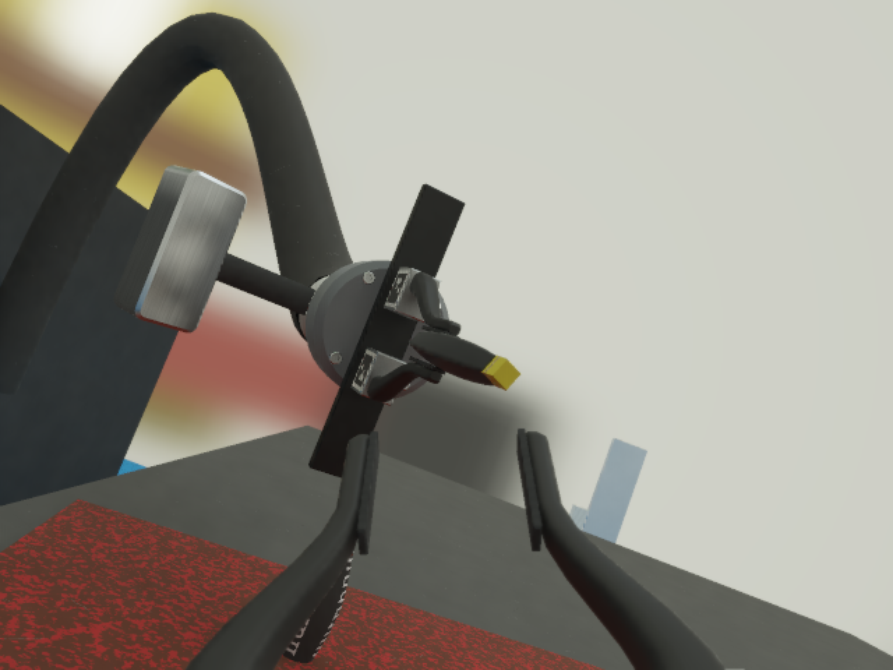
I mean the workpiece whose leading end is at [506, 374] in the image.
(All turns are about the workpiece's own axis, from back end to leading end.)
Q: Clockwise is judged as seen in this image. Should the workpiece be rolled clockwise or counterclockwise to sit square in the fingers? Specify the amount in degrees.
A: Counterclockwise, 22°
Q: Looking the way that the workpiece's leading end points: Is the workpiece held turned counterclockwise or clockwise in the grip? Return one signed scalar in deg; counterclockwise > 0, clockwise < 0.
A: 22
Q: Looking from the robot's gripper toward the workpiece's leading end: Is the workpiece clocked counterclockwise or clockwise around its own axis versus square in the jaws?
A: Counterclockwise
